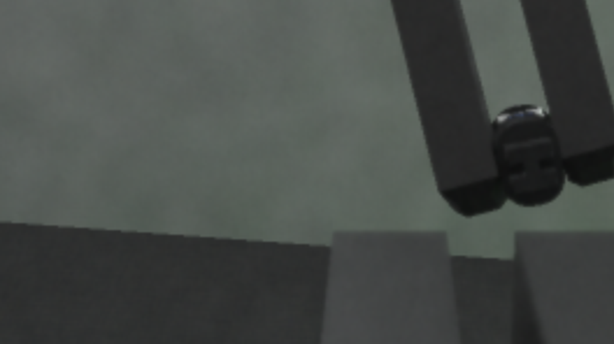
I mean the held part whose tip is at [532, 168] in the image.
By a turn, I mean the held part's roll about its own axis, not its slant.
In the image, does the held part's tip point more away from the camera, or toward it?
toward

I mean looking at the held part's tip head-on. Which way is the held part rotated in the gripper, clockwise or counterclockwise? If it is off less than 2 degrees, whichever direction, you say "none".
clockwise
